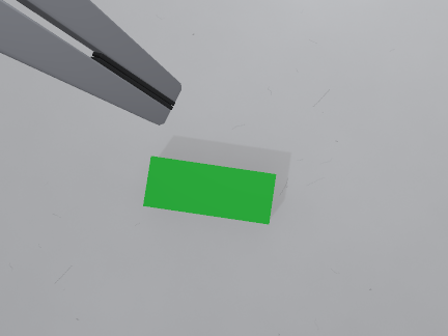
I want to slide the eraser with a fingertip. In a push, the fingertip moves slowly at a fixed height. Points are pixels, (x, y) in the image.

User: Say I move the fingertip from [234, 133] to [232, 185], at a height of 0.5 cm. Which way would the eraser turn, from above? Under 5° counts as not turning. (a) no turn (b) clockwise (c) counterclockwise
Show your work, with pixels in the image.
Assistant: In the image, it goes mostly down.
The center of mass is at [210, 190].
The push's line passes right of the center of mass.
Pushing down, right of the center of mass, turns it clockwise.
Answer: b
